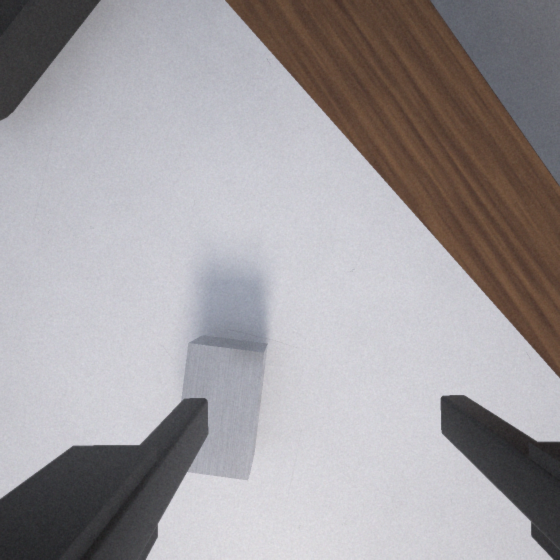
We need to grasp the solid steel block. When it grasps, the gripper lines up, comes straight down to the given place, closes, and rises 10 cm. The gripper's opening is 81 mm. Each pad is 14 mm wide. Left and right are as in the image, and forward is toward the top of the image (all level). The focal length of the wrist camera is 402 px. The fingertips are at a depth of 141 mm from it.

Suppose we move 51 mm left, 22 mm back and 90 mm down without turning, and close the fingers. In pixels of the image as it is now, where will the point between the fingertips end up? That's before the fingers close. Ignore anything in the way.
(222, 401)

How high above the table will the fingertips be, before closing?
21 mm

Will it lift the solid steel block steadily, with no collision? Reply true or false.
true
